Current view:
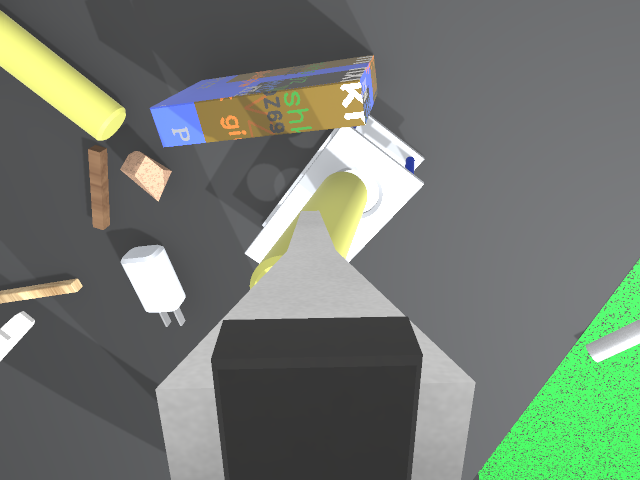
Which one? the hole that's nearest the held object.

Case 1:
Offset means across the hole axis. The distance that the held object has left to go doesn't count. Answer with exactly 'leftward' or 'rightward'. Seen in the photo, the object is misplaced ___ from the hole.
leftward
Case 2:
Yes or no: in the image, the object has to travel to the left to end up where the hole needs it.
No
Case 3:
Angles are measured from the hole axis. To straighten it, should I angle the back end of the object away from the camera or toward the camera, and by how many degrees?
Away from the camera, 9 degrees
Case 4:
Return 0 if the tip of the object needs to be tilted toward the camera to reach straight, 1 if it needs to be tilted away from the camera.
0
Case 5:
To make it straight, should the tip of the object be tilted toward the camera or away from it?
The tip should be tilted 9° toward the camera.
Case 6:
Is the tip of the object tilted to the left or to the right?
The tip is tilted to the right.
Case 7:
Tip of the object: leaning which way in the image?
Right
